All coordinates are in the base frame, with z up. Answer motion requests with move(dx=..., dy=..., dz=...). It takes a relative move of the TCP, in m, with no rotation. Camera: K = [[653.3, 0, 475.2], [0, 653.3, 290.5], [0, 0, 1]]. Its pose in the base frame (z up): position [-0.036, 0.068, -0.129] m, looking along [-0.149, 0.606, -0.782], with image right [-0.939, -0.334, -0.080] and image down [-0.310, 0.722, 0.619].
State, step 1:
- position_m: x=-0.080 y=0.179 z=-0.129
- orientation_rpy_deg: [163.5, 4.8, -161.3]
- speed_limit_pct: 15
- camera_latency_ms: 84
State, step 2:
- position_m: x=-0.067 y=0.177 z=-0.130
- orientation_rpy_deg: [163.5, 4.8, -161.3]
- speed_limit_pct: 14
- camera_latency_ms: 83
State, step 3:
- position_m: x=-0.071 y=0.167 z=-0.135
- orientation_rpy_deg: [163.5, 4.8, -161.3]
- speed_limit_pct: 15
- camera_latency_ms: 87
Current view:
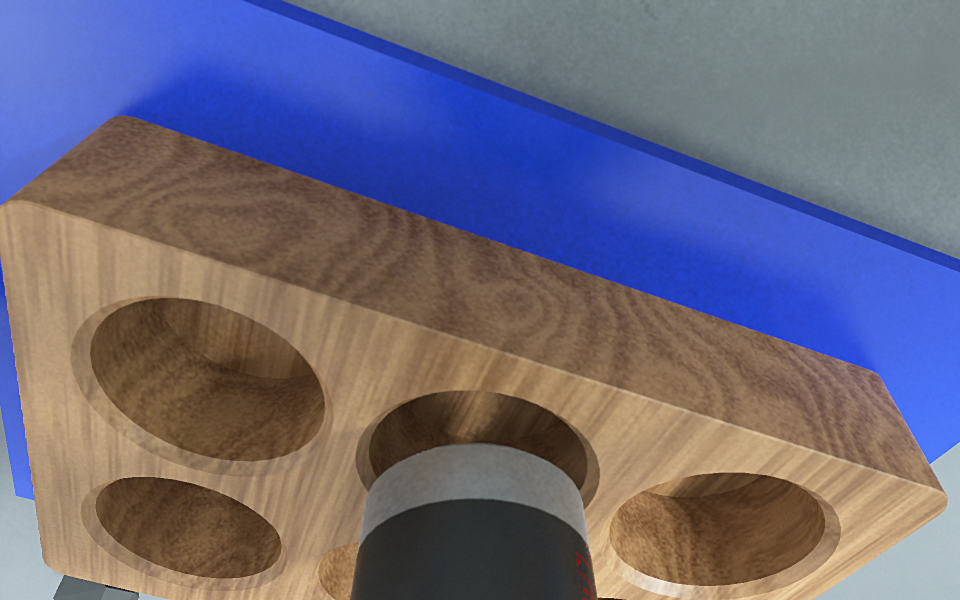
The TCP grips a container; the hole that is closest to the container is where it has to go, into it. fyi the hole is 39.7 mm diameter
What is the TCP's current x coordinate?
-0.071 m
